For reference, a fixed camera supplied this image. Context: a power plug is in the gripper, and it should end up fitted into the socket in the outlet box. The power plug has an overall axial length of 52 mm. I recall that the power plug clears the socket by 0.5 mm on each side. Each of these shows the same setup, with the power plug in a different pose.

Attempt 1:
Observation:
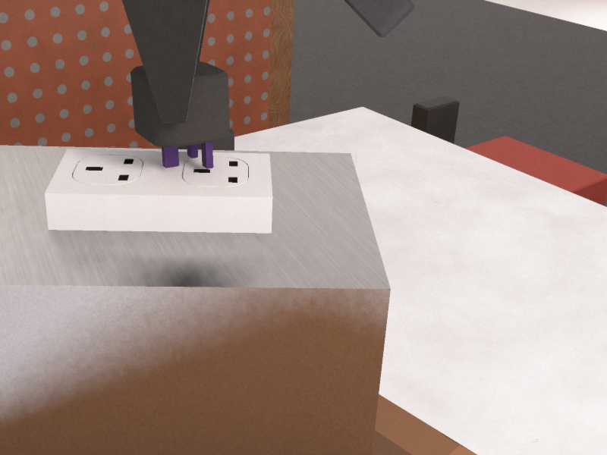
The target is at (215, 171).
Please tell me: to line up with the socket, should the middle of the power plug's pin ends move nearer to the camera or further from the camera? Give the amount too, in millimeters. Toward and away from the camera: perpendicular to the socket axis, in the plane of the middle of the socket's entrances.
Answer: 6 mm nearer

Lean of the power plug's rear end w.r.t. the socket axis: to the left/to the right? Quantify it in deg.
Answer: 2° left

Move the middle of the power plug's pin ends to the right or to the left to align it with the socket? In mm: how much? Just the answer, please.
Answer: 17 mm right

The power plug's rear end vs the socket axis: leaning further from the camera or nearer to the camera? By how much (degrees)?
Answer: 6° further
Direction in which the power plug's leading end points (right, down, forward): [0.00, 0.93, 0.37]
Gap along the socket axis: 2 mm

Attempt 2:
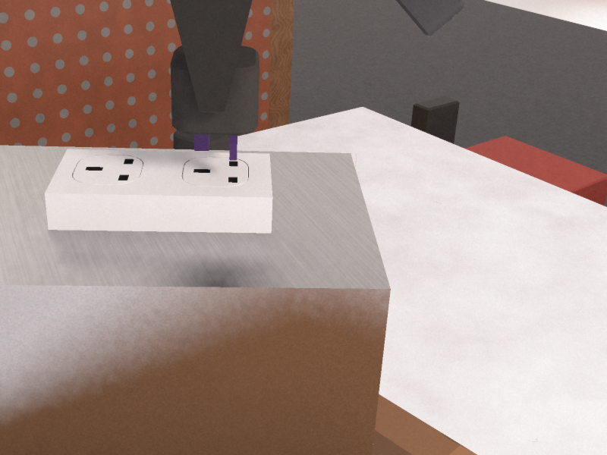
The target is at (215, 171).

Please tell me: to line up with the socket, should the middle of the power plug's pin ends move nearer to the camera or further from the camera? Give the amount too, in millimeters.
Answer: 0 mm

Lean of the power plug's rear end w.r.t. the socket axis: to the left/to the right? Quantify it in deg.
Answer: 0°

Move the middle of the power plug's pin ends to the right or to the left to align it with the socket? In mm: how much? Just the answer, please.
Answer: 0 mm

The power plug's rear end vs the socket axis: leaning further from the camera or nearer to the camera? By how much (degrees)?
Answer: 0°
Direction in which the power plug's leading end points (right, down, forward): [-0.05, 0.89, 0.46]
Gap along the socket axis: 12 mm

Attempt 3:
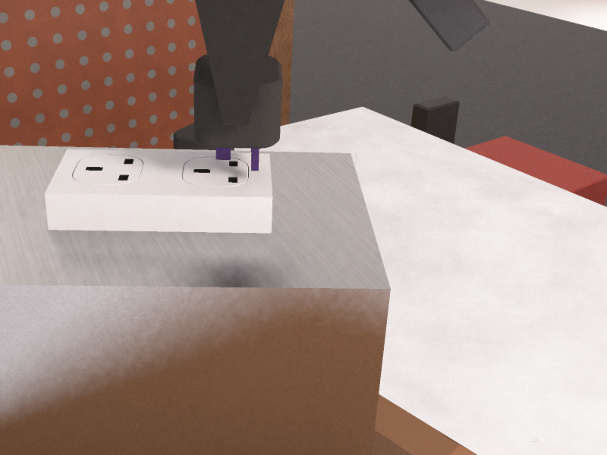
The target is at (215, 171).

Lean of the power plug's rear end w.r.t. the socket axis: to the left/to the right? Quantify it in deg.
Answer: 0°

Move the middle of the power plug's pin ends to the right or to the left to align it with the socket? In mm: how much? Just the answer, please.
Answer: 12 mm left

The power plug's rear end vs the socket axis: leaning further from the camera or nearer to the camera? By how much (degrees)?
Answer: 4° nearer
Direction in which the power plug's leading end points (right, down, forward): [-0.06, 0.85, 0.52]
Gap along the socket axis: 8 mm

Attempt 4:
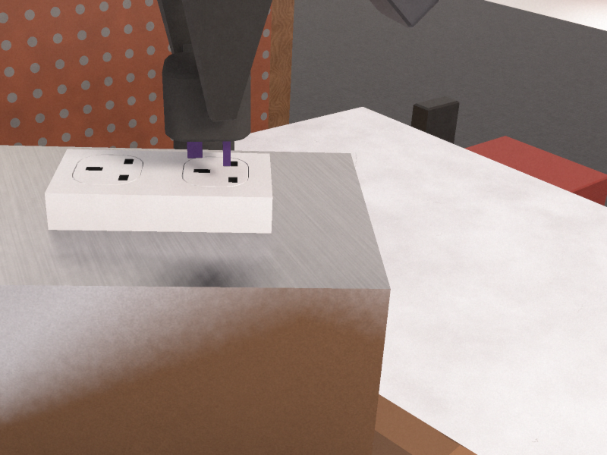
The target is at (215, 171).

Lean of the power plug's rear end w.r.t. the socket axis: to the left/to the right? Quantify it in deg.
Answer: 1° left

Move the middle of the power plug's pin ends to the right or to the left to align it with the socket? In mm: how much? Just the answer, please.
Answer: 4 mm right

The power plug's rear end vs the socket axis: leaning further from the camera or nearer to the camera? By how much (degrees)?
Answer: 1° further
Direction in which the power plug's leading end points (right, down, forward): [-0.03, 0.89, 0.45]
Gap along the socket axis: 8 mm

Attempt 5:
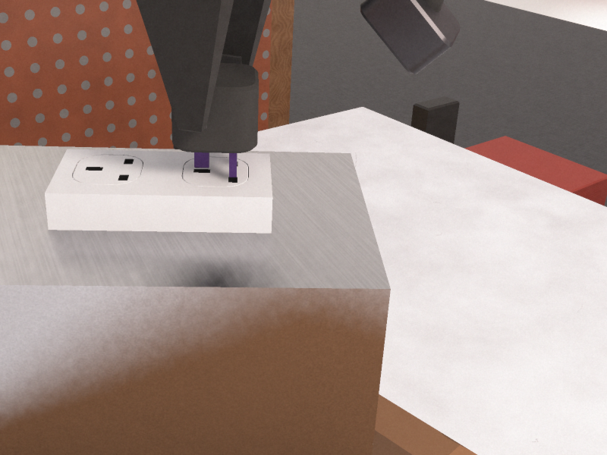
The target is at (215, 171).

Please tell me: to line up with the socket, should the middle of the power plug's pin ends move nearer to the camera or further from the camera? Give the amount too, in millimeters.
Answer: 0 mm

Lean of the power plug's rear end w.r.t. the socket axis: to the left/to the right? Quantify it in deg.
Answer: 0°

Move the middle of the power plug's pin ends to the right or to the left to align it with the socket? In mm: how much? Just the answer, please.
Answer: 0 mm

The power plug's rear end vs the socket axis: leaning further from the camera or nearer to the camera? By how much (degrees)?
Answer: 0°
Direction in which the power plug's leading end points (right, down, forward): [-0.05, 0.89, 0.45]
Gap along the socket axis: 2 mm

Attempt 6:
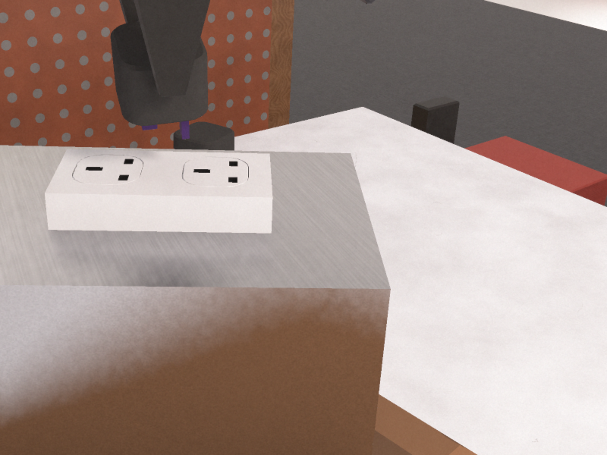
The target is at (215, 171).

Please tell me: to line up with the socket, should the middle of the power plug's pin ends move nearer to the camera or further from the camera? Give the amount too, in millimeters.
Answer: 11 mm nearer

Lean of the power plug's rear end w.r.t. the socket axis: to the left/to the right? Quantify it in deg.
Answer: 1° left

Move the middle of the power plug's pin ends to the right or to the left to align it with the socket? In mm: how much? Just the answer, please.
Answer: 28 mm right

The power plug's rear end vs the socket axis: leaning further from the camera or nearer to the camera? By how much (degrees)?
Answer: 16° nearer
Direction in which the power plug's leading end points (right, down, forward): [-0.07, 0.73, 0.68]
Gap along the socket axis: 22 mm
